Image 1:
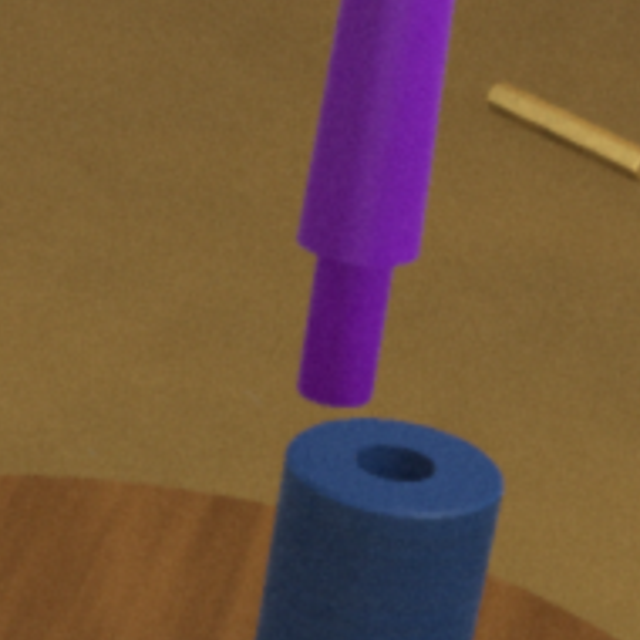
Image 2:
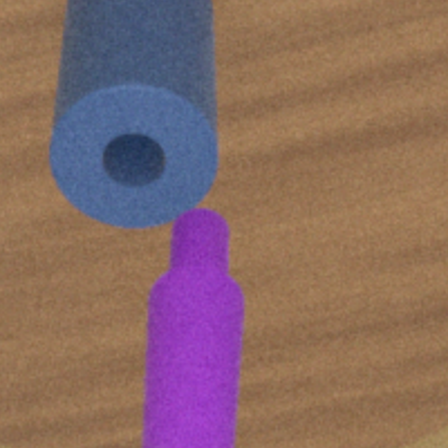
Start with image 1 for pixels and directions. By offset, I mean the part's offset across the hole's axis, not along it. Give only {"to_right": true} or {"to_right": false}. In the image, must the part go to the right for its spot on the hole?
{"to_right": true}
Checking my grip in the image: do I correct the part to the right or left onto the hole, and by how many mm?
Right, 6 mm
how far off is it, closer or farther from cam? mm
closer, 6 mm
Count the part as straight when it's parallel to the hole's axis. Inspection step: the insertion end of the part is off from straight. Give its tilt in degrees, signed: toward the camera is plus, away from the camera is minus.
3°
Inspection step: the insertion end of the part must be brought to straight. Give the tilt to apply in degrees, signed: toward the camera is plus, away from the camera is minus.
-3°
